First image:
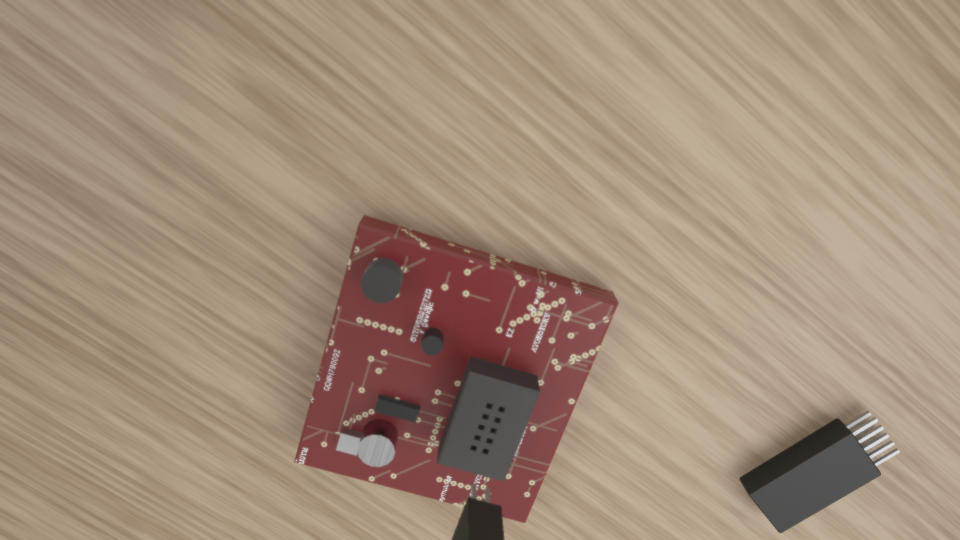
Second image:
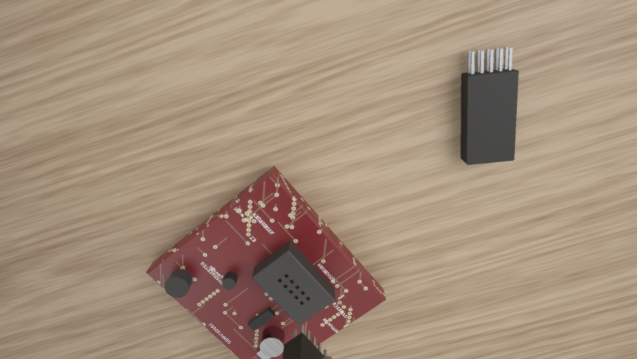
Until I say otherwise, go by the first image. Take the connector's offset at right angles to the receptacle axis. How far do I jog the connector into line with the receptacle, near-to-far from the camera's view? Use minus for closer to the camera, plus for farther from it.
-8.1 mm
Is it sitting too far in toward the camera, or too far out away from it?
Too far out away from it
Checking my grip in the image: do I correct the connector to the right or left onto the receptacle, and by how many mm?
Right, 3.0 mm
